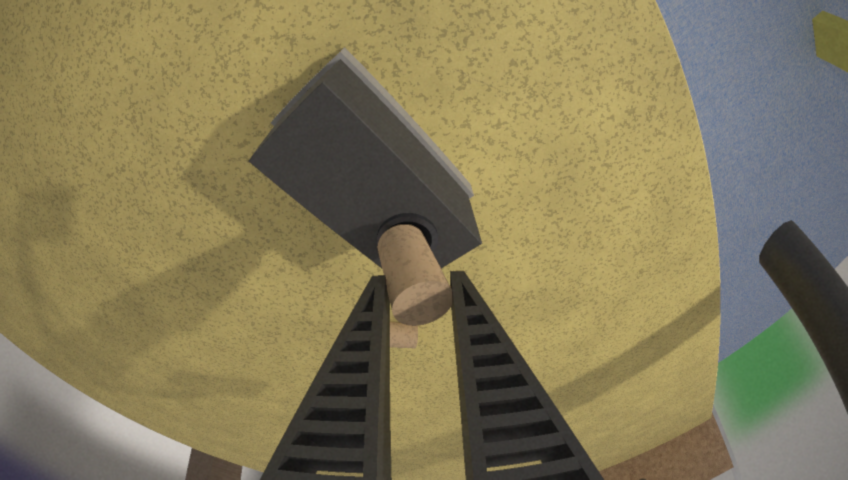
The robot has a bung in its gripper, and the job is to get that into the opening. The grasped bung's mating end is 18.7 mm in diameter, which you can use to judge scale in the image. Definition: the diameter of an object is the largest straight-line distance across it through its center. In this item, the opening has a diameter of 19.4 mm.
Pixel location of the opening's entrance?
(407, 241)

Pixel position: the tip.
(401, 244)

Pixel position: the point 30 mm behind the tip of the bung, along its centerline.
(422, 302)

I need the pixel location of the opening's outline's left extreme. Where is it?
(382, 241)

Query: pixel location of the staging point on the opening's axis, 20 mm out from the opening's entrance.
(409, 278)

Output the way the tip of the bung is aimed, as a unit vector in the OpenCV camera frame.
[-0.27, -0.59, 0.76]

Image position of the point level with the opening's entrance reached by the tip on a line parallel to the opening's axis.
(400, 232)

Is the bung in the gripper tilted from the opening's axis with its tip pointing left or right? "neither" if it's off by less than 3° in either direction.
left

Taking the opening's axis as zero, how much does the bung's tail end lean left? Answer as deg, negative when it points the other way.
-12

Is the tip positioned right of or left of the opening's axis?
left

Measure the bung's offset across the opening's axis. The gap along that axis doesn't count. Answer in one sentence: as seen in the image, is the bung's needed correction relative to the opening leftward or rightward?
Its needed correction is rightward.

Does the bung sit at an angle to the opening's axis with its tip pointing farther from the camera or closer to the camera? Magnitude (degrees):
farther, 3°

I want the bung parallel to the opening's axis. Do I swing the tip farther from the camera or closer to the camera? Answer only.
closer

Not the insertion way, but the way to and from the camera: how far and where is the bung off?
4.2 mm too close to the camera

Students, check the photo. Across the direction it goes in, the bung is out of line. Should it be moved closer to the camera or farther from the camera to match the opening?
Farther
